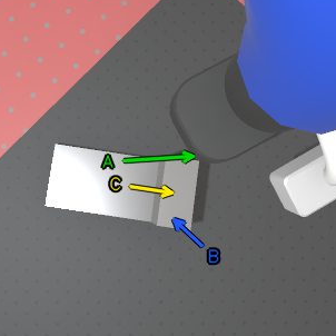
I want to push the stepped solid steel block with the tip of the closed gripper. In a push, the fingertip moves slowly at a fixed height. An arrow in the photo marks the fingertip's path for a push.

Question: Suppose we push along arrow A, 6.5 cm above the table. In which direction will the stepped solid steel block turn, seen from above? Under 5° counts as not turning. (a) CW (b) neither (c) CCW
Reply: a
